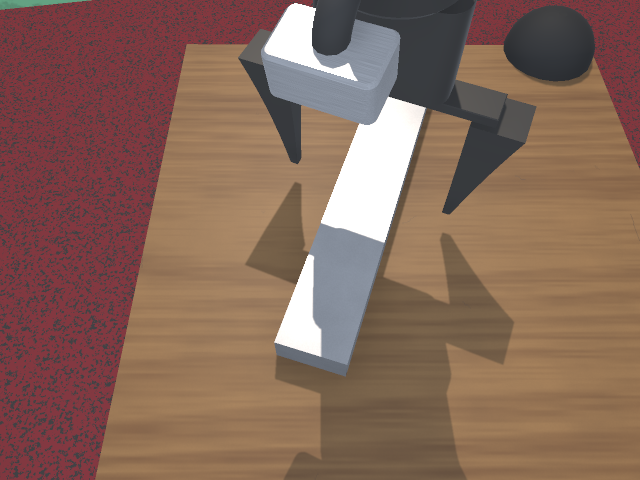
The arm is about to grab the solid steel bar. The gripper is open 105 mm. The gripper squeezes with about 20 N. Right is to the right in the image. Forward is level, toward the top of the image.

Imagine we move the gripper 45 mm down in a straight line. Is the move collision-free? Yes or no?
No
